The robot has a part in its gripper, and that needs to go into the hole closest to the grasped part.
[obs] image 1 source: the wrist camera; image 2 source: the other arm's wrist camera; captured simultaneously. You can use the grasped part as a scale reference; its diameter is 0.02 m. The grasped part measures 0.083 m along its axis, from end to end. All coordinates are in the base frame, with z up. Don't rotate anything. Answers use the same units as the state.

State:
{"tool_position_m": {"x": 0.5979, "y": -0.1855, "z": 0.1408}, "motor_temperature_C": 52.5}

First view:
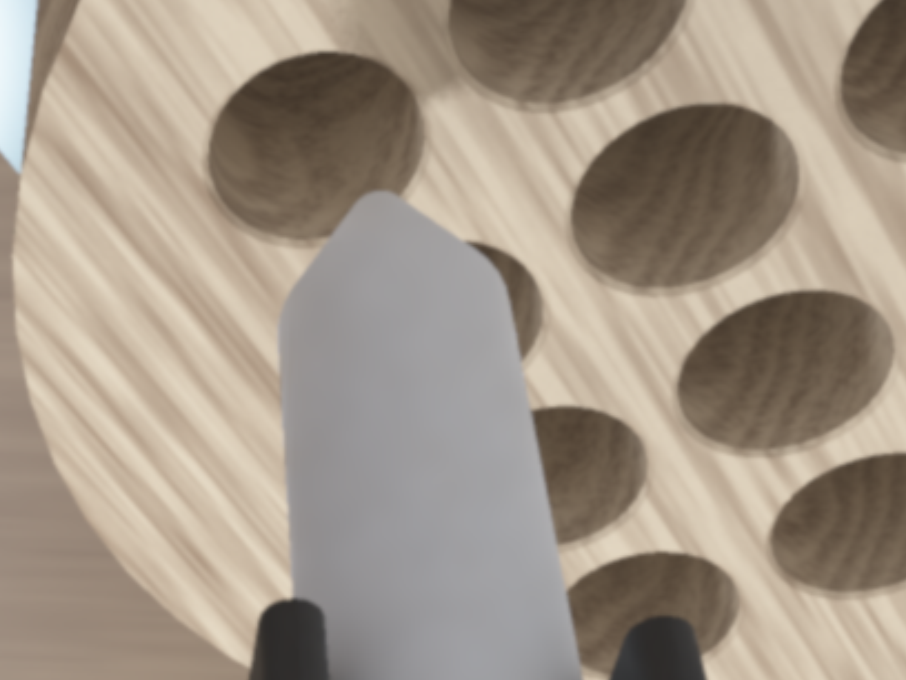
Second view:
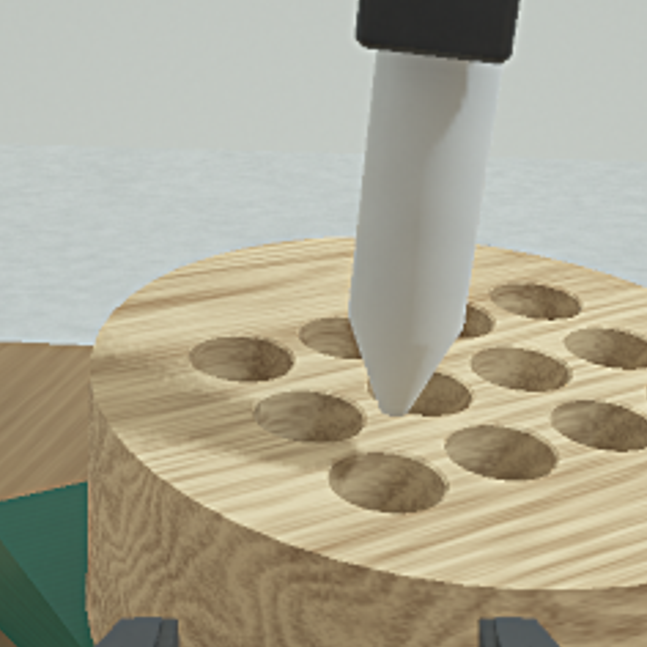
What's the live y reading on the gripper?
-0.1855 m
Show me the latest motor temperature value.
52.5 C
